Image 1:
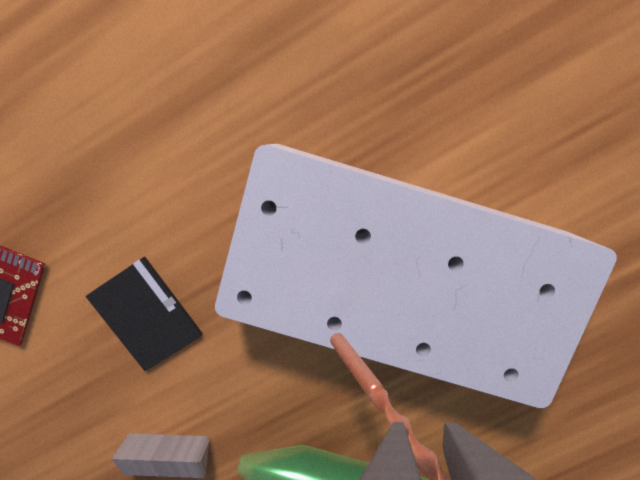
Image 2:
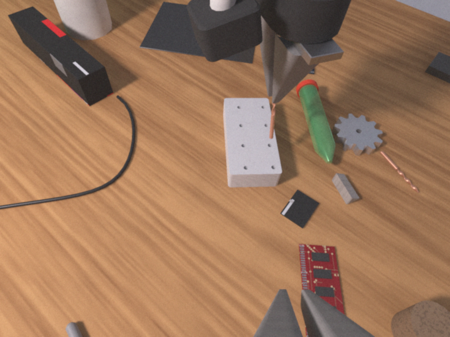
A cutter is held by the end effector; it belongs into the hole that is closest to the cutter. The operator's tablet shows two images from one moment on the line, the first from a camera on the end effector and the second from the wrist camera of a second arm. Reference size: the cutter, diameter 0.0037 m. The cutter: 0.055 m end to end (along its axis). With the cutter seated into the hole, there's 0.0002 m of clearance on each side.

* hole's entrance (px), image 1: (334, 323)
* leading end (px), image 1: (336, 338)
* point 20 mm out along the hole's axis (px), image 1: (334, 357)
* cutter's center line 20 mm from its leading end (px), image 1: (367, 381)
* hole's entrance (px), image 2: (269, 145)
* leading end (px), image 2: (271, 138)
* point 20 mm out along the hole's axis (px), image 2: (273, 131)
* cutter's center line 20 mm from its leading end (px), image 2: (272, 119)
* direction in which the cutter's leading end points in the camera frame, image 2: [0.02, 0.80, 0.60]
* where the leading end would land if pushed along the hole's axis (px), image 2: (269, 145)
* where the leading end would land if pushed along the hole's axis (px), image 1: (336, 322)
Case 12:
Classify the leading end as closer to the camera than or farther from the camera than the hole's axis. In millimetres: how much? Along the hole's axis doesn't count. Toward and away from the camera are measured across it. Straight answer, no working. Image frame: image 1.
0.4 mm closer
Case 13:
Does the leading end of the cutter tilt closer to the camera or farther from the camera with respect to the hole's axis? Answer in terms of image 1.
closer
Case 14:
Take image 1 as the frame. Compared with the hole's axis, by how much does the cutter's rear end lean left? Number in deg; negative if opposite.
-19
